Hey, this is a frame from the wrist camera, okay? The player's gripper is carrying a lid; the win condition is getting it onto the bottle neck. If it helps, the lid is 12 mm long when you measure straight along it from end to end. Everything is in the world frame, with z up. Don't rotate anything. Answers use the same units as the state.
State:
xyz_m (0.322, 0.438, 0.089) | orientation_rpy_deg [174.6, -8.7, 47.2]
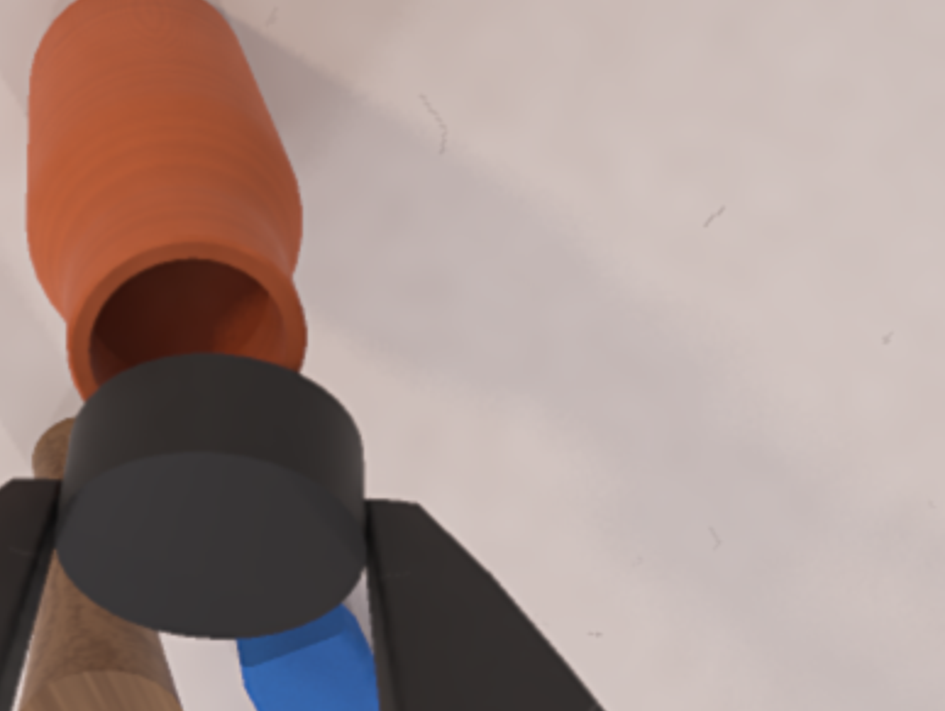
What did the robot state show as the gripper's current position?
(0.322, 0.438, 0.089)
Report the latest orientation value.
[174.6, -8.7, 47.2]
